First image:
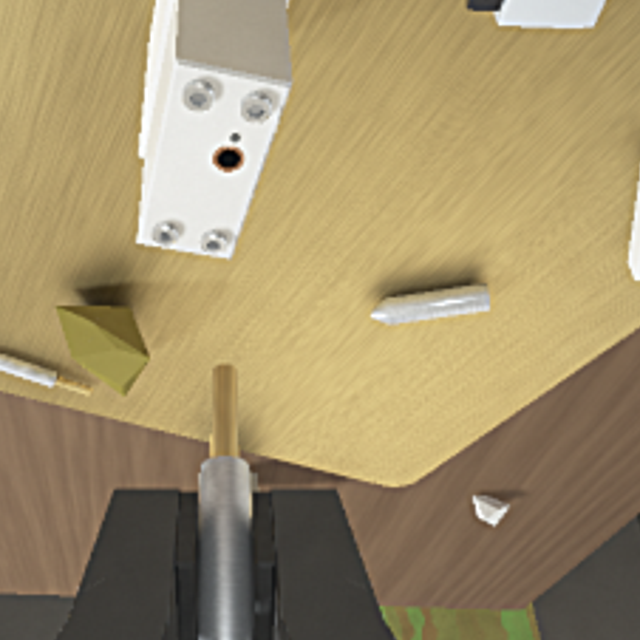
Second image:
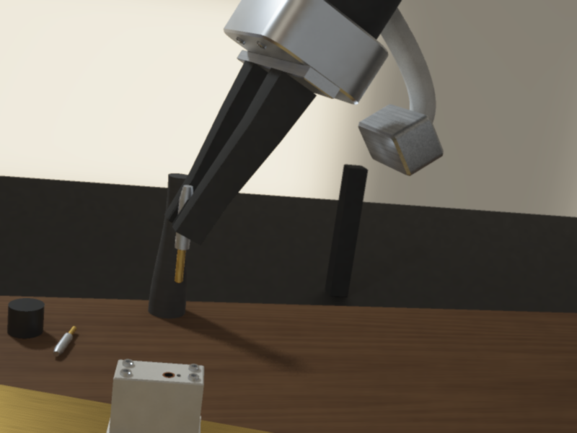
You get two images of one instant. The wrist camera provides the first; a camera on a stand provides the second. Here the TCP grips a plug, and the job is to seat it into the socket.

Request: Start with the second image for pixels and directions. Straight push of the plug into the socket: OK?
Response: Not yet. Move the plug 0.9 mm to the near side. Then push it straight in.
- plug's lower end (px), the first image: (224, 368)
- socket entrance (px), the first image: (228, 158)
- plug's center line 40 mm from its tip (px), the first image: (225, 618)
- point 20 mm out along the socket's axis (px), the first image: (229, 230)
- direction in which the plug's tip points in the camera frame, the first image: [0.00, -0.82, 0.57]
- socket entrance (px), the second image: (168, 375)
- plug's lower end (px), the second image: (178, 281)
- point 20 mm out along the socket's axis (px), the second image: (172, 339)
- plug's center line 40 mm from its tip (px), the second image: (186, 205)
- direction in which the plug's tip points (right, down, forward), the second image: [-0.13, 0.96, 0.24]
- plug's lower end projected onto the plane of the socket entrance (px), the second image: (169, 374)
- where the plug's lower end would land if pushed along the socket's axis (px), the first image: (224, 157)
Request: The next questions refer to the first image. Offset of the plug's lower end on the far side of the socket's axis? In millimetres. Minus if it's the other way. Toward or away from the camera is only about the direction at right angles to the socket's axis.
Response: -0.5
